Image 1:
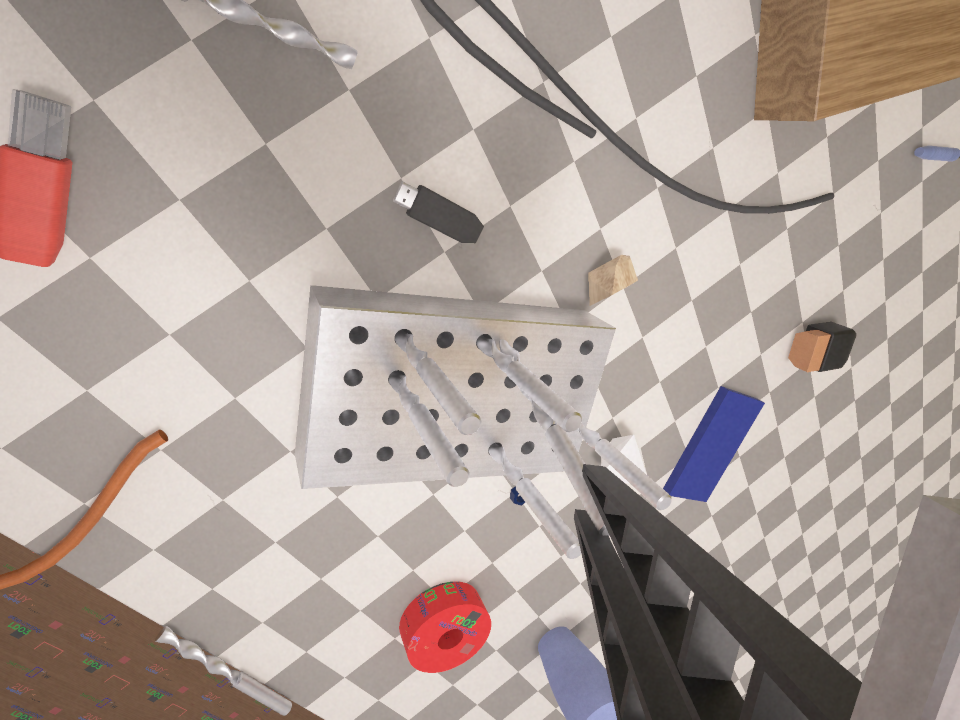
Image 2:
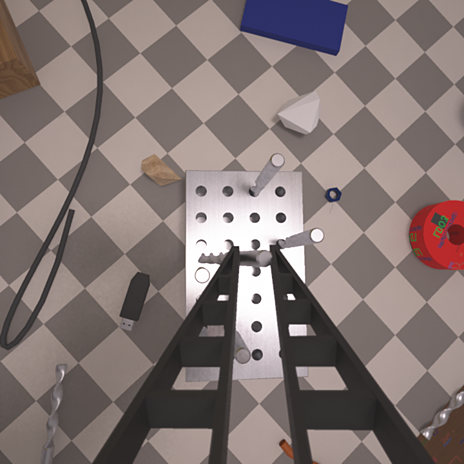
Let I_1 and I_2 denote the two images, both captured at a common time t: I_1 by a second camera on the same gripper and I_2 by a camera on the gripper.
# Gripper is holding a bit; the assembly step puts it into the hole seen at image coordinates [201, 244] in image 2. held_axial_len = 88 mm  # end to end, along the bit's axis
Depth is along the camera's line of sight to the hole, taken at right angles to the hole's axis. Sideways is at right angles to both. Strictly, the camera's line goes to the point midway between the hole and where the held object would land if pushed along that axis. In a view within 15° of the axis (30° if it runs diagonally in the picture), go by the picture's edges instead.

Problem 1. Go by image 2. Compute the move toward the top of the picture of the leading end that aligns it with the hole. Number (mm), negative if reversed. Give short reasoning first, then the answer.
Leading end at (201, 258), hole at (201, 244)
Gap along the axis ≈ 1.6 mm
Pushed straight in, it lands at (201, 258)
Its miss has a component of 13.6 px toward the bottom of the picture
Scale that way ≈ 1.64 px/mm
Offset = 13.6 / 1.64 = 8.3 mm
Answer: 8.3
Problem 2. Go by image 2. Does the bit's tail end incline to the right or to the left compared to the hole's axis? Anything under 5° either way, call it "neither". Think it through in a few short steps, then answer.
Leading end at (201, 258)
50 mm back along its center line: (229, 258)
If it were straight, that would be at (202, 256)
The difference has a component of 28.0 px to the right
At about 2.15 px/mm, that's 28.0 / 2.15 = 13.0 mm
Its tail end leans asin(13.0 / 50) = 15° that way, so its leading end points to the left
Answer: right
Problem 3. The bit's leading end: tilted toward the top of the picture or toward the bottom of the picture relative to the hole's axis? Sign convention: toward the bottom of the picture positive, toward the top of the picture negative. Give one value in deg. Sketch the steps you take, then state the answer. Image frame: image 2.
Leading end at (201, 258)
50 mm back along its center line: (229, 258)
If it were straight, that would be at (202, 256)
The difference has a component of 2.0 px toward the bottom of the picture
At about 2.16 px/mm, that's 2.0 / 2.16 = 0.9 mm
Its tail end leans asin(0.9 / 50) = 1° that way, so its leading end points toward the top of the picture
Answer: -1
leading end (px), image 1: (504, 344)
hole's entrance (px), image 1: (520, 344)
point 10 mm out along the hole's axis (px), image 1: (532, 353)
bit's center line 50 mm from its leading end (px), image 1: (555, 433)
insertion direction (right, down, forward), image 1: [-0.38, -0.39, 0.84]
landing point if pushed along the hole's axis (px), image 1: (502, 343)
